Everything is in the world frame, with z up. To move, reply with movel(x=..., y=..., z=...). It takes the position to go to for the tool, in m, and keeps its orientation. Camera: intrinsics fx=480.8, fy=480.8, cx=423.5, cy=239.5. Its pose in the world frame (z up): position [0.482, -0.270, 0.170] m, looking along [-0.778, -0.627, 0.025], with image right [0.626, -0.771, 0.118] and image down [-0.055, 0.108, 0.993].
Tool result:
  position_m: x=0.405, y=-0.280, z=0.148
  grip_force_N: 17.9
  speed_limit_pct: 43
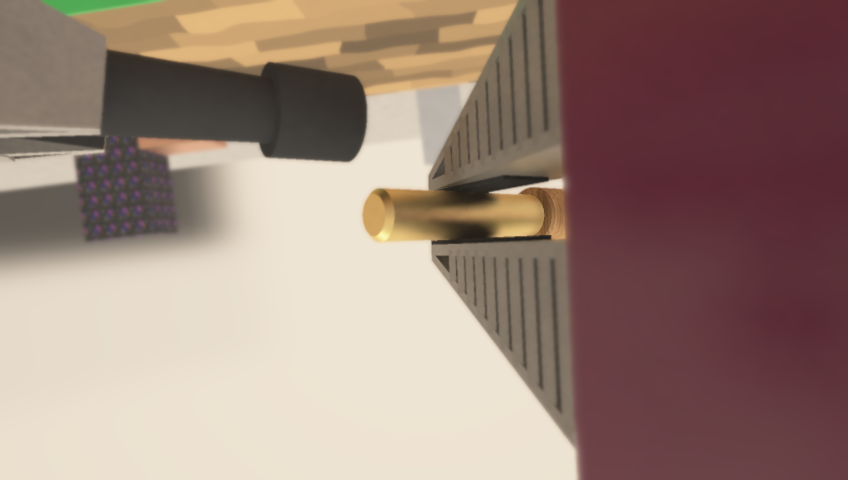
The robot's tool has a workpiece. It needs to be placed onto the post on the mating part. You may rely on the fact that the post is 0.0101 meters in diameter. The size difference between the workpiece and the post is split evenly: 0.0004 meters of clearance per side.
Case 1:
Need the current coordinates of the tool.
x=0.405, y=-0.280, z=0.148
